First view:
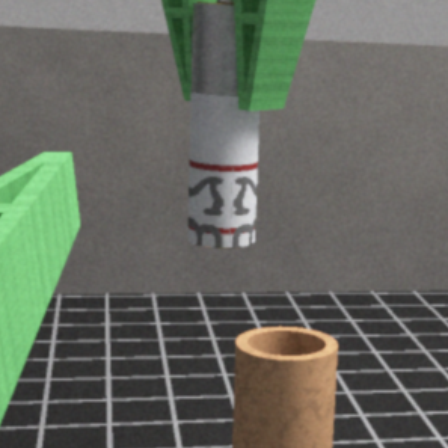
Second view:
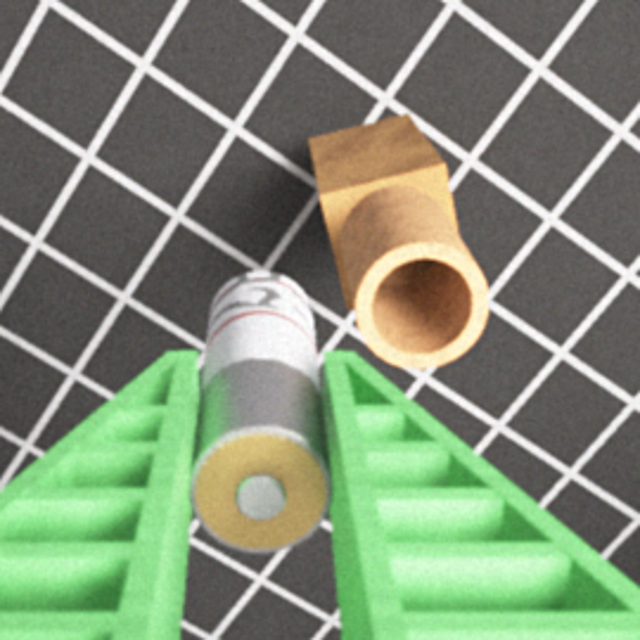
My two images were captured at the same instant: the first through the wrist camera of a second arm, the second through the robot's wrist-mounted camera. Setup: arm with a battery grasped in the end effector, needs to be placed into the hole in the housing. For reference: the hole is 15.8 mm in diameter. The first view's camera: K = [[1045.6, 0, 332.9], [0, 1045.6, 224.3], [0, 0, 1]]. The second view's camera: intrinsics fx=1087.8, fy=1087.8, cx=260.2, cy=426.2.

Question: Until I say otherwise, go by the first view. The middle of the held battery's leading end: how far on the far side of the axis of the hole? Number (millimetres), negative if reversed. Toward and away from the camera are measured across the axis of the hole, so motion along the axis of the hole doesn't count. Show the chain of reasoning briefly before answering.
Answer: The first view: tip at (221, 241), hole at (286, 342)
The second view: tip at (260, 319), hole at (422, 307)
Let g be the gap along the axis, d the offset away from the first view's camera, and s the offset to the right in the first view
s ≈ -14.3 mm
In the first view it looks 20.9 mm out along the axis: 0.95 g + 0.32 d + 0.01 s = 20.9
In the second view it looks -7.0 mm out along the axis: 0.36 g - 0.86 d - 0.37 s = -7.0
Solving: g = 15.2 mm, d = 20.7 mm
So: +20.7

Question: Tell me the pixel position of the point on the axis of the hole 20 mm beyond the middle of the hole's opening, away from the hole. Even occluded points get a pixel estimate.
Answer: (291, 245)

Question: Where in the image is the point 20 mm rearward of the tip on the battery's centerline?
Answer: (224, 149)

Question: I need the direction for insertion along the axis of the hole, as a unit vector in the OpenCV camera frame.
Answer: [-0.05, 0.98, 0.21]

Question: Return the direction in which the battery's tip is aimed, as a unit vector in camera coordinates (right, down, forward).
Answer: [-0.05, 0.98, 0.21]

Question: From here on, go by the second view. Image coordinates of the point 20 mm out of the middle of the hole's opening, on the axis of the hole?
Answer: (441, 355)

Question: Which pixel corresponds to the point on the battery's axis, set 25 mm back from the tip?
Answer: (260, 391)

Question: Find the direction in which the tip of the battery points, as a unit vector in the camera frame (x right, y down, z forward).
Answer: [0.00, -0.43, 0.90]

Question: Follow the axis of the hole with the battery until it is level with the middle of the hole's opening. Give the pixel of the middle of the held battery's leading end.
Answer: (260, 285)

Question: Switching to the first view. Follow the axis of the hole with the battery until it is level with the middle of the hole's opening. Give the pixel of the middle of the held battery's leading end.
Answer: (219, 310)

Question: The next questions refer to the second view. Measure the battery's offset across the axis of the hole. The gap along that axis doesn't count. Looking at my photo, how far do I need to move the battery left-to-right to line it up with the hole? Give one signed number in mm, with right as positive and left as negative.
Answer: +23.4 mm
